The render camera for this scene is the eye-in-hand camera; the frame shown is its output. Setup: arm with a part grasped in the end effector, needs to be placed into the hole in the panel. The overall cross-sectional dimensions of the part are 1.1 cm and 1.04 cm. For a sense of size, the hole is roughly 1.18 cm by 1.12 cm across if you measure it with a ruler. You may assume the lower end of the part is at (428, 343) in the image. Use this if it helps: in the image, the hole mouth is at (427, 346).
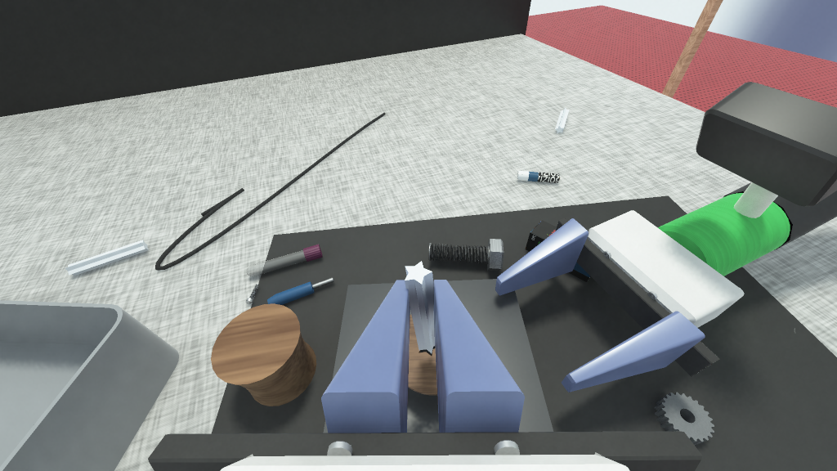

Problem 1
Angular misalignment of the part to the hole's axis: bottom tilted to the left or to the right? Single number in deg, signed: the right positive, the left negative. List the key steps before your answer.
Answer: Bottom at (428, 343)
50 mm back along its center line: (419, 287)
If it were straight, that would be at (425, 285)
The difference has a component of 5.9 px to the left
At about 2.52 px/mm, that's 5.9 / 2.52 = 2.3 mm
Its top leans asin(2.3 / 50) = 3° that way, so its bottom points to the right
Answer: 3

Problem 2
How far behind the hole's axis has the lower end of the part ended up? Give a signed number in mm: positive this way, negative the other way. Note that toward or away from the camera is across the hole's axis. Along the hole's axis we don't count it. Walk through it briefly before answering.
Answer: Bottom at (428, 343), hole at (427, 346)
Gap along the axis ≈ 16.9 mm
Pushed straight in, it lands at (428, 357)
Its miss has a component of 11.6 px toward the viewer
Scale that way ≈ 1.75 px/mm
Offset = 11.6 / 1.75 = 6.6 mm
Answer: -6.6

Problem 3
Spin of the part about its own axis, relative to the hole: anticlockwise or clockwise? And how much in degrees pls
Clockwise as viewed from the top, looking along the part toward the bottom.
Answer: clockwise, 1°

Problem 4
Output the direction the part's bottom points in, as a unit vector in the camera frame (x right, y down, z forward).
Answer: [0.09, 0.69, 0.72]

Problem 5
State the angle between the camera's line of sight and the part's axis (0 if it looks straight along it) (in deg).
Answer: 25°

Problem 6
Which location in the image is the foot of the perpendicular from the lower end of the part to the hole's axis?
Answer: (427, 331)
